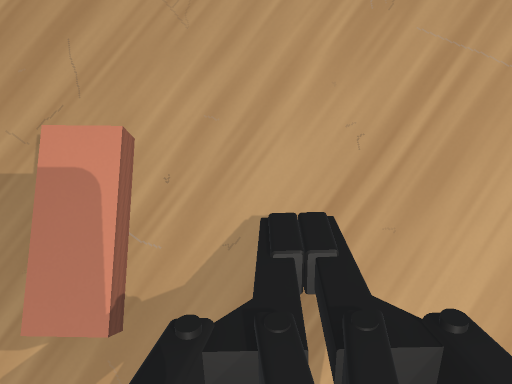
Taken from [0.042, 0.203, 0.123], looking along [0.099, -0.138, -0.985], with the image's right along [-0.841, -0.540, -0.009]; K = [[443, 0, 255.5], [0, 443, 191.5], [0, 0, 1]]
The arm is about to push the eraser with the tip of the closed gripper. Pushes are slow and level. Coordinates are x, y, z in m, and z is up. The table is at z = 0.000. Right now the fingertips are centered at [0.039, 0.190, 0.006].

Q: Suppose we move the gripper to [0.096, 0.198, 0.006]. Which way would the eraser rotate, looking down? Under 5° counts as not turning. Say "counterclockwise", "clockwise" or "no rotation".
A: counterclockwise
